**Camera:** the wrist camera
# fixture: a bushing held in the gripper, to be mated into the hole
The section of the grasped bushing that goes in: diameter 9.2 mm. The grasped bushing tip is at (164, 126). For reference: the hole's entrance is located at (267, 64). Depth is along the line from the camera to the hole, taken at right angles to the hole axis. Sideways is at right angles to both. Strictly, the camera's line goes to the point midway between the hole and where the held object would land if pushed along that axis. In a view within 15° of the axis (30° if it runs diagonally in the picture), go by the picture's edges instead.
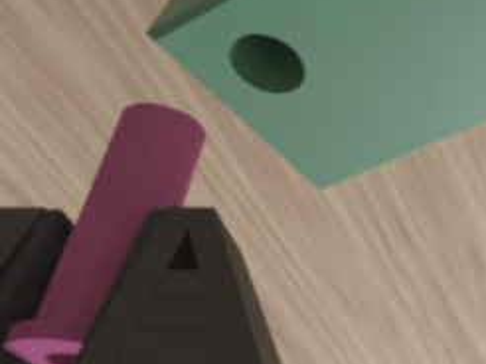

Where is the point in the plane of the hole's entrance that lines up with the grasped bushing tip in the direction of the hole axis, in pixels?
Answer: (203, 63)
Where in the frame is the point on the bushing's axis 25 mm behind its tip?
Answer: (91, 319)
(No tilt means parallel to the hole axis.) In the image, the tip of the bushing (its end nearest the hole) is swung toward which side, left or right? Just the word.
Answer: left
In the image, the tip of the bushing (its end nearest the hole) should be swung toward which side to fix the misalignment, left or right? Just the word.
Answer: right
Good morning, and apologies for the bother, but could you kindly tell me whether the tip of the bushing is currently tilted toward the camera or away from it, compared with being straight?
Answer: Toward
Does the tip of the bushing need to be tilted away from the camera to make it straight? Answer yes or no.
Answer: yes
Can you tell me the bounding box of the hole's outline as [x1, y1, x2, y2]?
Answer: [229, 33, 305, 93]
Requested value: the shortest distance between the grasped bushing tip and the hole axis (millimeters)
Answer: 8 mm
